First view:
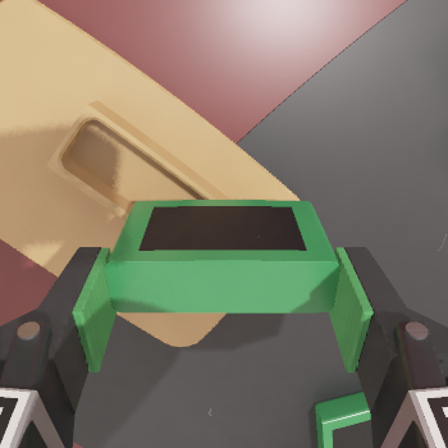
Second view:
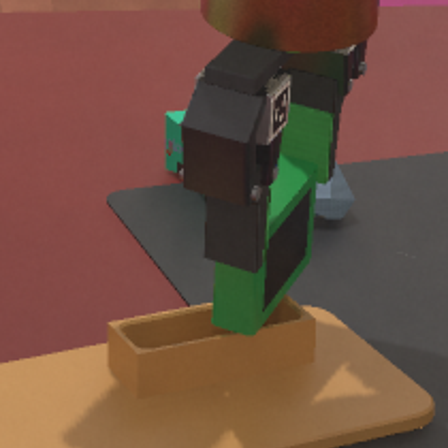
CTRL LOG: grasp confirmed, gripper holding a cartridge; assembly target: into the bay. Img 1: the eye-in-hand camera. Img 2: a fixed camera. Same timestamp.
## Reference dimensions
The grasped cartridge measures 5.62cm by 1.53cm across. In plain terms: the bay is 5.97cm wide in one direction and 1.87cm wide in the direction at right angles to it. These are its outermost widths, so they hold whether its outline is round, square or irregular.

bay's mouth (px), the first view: [149, 194]
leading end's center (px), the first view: [222, 221]
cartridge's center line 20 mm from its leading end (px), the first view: [222, 253]
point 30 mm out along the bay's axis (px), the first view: [139, 229]
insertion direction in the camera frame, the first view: [-0.09, -0.51, 0.86]
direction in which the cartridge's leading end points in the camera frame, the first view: [0.00, -0.59, 0.81]
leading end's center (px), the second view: [262, 290]
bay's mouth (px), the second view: [211, 320]
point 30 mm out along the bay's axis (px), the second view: [212, 234]
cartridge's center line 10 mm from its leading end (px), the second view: [264, 263]
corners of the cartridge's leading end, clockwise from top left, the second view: [271, 246], [312, 258], [253, 338], [209, 324]
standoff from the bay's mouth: 3 mm
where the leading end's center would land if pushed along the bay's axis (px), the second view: [262, 298]
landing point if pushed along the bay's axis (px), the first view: [221, 218]

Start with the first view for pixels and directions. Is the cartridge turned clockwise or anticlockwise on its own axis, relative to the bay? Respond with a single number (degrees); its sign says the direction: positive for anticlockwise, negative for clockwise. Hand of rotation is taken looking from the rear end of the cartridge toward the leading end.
41

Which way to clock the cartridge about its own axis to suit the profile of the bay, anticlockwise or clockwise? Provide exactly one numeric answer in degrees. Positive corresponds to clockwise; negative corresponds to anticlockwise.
41

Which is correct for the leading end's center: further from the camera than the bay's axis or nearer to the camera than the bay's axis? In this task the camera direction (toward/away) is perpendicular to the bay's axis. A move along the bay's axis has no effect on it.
further

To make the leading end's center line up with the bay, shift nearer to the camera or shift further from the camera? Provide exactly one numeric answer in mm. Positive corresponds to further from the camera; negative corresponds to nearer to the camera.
-9

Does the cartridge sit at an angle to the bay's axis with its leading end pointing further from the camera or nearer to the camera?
nearer

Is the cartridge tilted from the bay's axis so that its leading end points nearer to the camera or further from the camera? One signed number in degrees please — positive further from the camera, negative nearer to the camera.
-5

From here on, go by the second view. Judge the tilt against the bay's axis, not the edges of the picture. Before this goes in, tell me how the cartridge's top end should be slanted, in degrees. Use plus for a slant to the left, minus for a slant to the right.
+3°
